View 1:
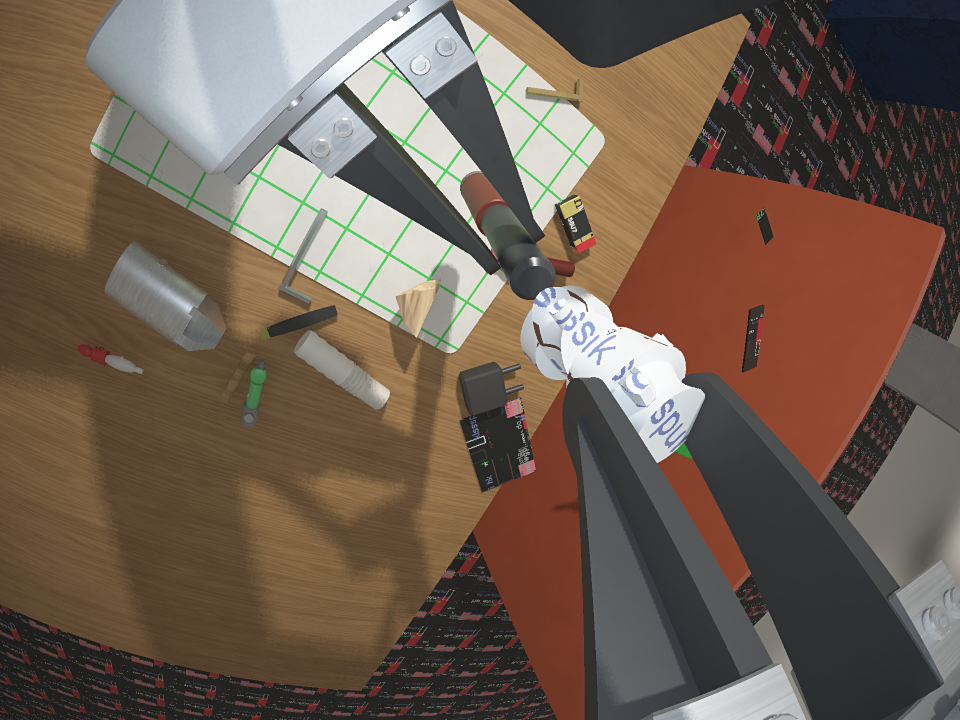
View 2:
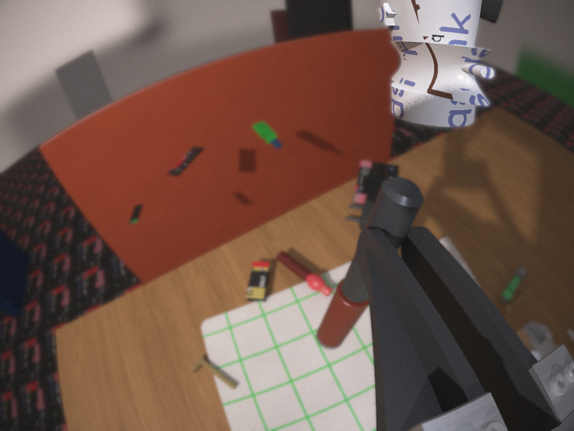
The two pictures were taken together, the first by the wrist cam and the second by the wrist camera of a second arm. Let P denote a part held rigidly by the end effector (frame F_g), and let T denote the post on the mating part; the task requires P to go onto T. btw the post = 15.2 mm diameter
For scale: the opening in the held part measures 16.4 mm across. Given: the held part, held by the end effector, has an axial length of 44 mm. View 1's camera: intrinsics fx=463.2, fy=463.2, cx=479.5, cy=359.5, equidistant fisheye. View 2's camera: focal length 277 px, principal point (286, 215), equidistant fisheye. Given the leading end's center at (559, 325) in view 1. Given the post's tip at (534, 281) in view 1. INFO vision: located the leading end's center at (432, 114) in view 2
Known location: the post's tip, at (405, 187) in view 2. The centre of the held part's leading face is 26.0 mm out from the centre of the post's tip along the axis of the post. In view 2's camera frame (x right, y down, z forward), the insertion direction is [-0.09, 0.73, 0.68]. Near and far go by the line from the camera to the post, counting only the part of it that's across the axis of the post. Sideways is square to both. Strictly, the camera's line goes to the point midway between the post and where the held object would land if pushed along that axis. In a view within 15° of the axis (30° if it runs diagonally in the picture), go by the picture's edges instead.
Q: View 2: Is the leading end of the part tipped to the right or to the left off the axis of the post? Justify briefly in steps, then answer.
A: Leading end at (432, 114)
30 mm back along its center line: (431, 8)
If it were straight, that would be at (461, 14)
The difference has a component of 31.1 px to the left
At about 3.88 px/mm, that's 31.1 / 3.88 = 8.0 mm
Its rear end leans asin(8.0 / 30) = 15° that way, so its leading end points to the right
Final answer: right
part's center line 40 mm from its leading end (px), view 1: (657, 416)
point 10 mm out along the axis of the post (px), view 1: (543, 296)
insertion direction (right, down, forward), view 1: [-0.16, -0.58, 0.80]
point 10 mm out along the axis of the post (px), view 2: (415, 161)
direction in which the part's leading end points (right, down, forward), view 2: [0.14, 0.81, 0.57]
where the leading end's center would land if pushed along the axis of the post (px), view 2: (405, 186)
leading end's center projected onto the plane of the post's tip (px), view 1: (534, 283)
